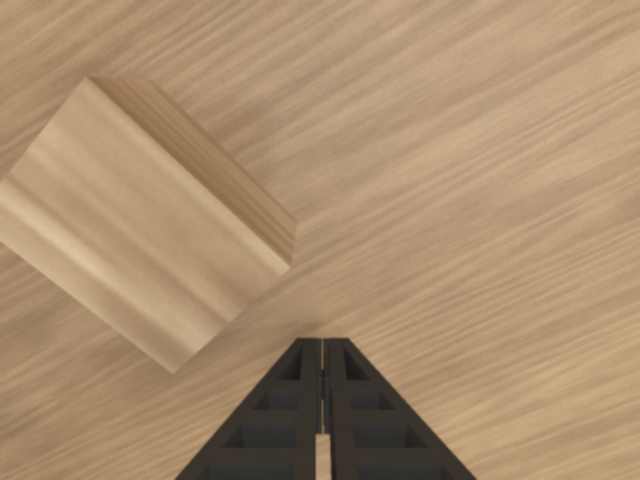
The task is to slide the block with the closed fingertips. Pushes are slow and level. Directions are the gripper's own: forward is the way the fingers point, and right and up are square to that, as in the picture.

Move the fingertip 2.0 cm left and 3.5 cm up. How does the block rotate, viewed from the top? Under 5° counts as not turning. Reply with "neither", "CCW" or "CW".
CCW

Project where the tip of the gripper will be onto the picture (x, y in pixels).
(235, 232)

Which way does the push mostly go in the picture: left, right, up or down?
up

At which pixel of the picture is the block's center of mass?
(162, 220)
